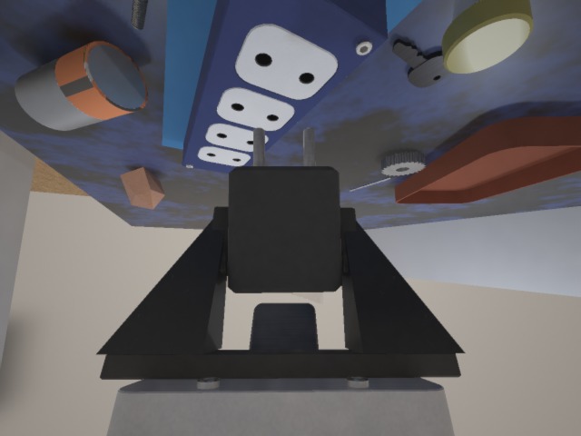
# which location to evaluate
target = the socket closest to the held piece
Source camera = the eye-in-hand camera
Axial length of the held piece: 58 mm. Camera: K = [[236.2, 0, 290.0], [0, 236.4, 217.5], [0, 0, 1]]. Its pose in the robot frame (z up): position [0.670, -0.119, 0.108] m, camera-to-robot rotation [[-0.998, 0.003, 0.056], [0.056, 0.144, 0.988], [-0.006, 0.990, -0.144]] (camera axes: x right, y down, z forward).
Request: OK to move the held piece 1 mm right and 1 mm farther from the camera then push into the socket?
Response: Not yet. That move goes the wrong way. Swing the held piece's rear end 3° closer to the camera, pivoting on its leading end. Turn it 28° clockwise, as seen from its rear end. Shift the held piece 1 mm right and 1 mm closer to the camera. Then slide it straight in.

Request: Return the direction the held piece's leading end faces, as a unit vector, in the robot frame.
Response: [0.01, -0.06, -1.00]
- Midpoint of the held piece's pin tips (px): [284, 129]
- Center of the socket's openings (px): [286, 69]
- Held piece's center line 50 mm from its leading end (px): [284, 262]
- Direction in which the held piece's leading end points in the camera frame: [-0.01, -1.00, 0.08]
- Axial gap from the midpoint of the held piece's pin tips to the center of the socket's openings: 24 mm
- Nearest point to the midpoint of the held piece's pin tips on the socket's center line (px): [285, 127]
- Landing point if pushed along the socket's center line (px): [284, 72]
